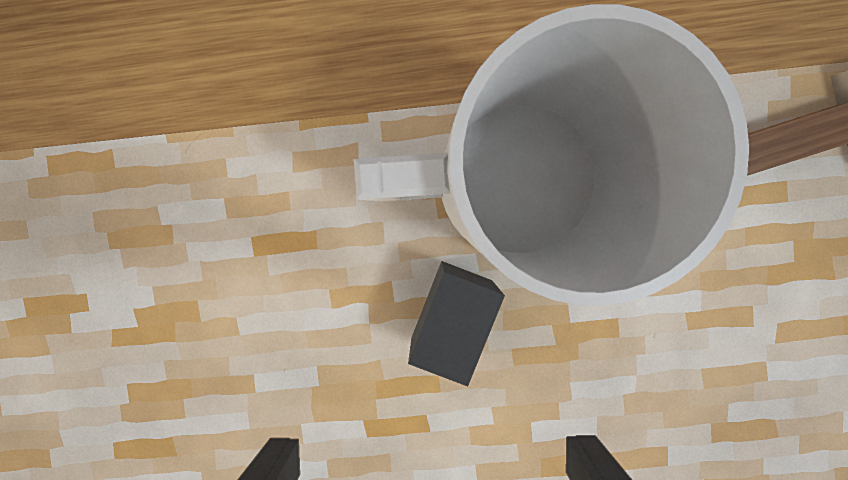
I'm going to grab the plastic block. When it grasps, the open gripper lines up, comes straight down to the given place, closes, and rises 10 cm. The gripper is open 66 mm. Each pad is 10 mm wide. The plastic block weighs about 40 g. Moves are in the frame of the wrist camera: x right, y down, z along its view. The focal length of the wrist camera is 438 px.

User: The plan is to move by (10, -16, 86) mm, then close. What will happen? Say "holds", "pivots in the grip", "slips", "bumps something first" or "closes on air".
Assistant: holds

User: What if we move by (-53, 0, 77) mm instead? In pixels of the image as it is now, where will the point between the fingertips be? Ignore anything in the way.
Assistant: (305, 365)

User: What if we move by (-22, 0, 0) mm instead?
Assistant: (344, 454)

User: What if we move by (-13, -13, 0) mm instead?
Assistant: (378, 400)

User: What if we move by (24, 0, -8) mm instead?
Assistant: (537, 472)

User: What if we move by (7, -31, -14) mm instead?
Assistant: (467, 342)

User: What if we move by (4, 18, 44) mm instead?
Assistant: (441, 445)
